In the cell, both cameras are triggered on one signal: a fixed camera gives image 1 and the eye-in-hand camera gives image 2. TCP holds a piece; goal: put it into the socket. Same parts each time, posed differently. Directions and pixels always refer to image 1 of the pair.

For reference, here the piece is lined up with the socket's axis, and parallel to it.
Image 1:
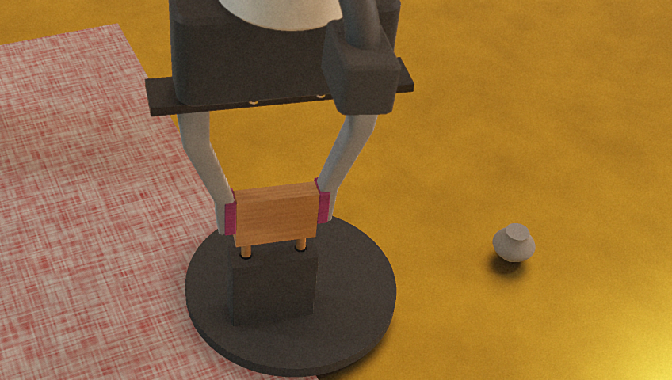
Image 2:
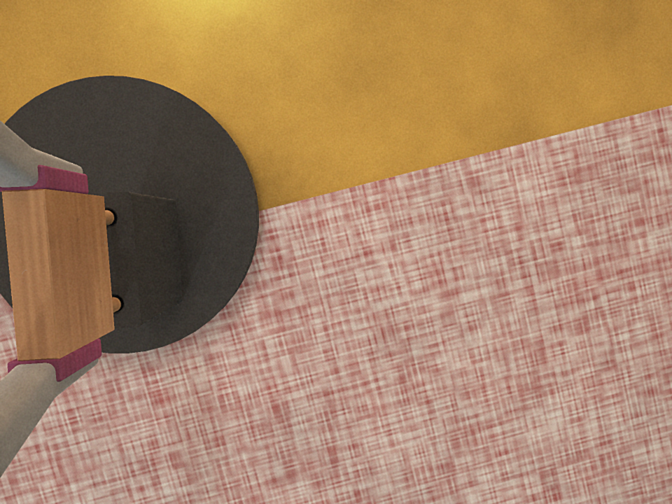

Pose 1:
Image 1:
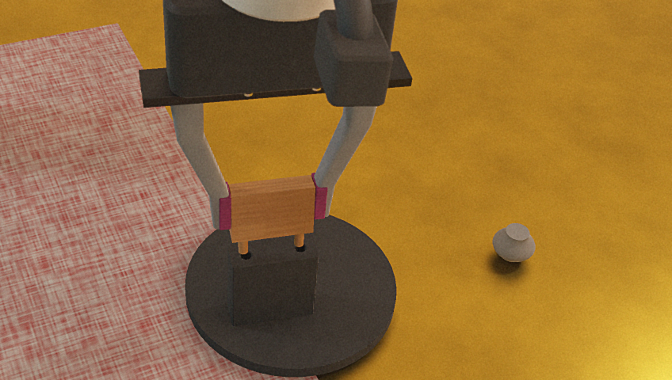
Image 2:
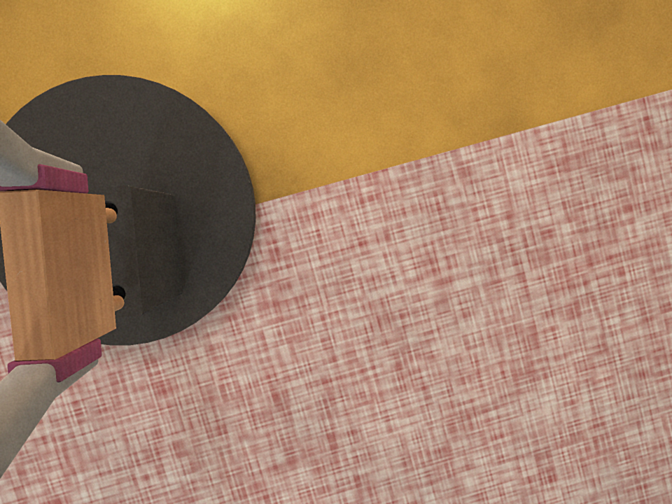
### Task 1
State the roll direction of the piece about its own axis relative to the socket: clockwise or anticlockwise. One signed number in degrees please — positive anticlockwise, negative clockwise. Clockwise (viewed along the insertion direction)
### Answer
-1
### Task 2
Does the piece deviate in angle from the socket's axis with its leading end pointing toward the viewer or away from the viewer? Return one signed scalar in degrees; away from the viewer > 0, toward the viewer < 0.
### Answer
-3
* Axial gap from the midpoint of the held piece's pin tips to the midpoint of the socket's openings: 6.6 mm
